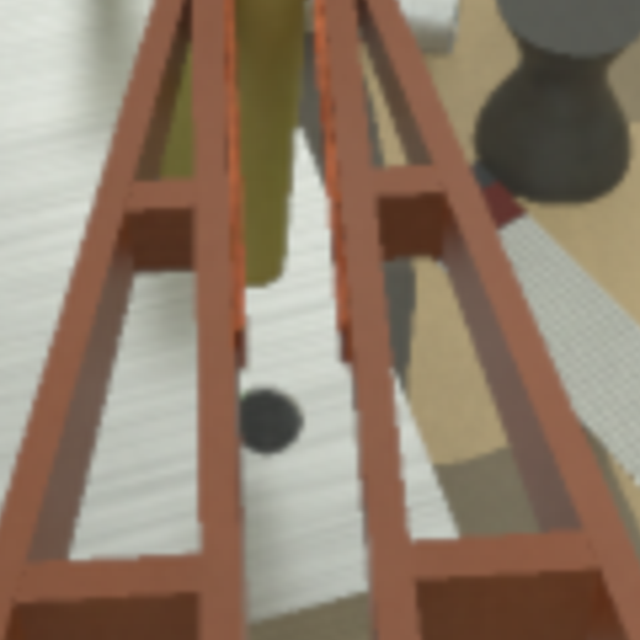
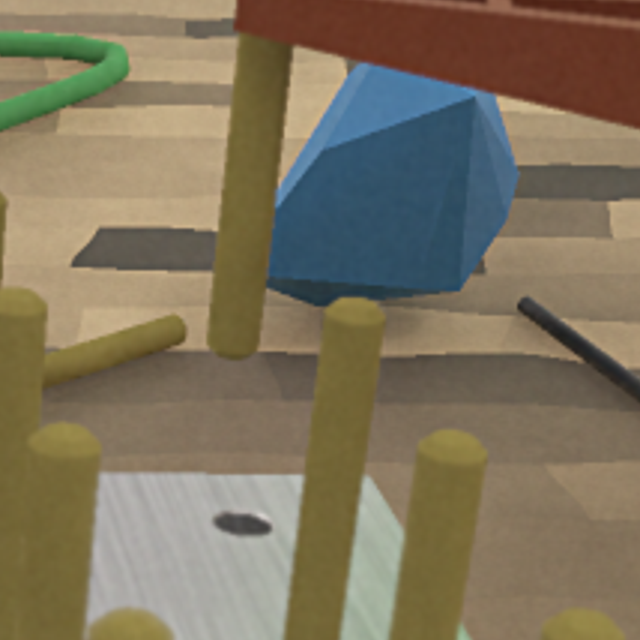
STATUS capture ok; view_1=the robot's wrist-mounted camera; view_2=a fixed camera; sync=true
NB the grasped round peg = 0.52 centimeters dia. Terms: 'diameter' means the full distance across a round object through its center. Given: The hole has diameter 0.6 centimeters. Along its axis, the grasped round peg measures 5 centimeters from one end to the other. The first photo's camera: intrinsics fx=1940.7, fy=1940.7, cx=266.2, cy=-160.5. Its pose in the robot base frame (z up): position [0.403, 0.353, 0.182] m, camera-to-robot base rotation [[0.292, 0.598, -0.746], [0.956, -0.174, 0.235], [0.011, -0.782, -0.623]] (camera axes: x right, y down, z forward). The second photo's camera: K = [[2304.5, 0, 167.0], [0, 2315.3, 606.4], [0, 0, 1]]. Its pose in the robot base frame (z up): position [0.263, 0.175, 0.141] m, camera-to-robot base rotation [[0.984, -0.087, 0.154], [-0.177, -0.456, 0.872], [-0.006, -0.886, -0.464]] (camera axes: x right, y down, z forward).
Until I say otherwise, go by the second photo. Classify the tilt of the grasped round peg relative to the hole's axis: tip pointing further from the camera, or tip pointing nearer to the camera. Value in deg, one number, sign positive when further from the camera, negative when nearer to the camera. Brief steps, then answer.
If it were straight, the grasped round peg would be seen about 70° from end-on
It's seen about 70° from end-on
Its rear end leans 70 - 70 = 0°
So: 0
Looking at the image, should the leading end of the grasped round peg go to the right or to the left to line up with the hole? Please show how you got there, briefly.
Tip at (231, 354), hole at (243, 523)
Gap along the axis ≈ 18.6 mm
Pushed straight in, it lands at (212, 526)
Its miss has a component of 30.6 px to the left
Scale that way ≈ 9.8 px/mm
Offset = 30.6 / 9.8 = 3.1 mm
So: right
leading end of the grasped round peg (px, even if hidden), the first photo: (253, 267)
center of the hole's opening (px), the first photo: (265, 419)
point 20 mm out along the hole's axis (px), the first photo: (275, 290)
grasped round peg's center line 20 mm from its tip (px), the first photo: (262, 112)
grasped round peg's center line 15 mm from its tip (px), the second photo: (247, 205)
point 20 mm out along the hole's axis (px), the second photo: (265, 338)
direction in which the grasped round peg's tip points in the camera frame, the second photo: [-0.09, 0.89, 0.45]
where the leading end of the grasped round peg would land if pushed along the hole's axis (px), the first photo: (245, 387)
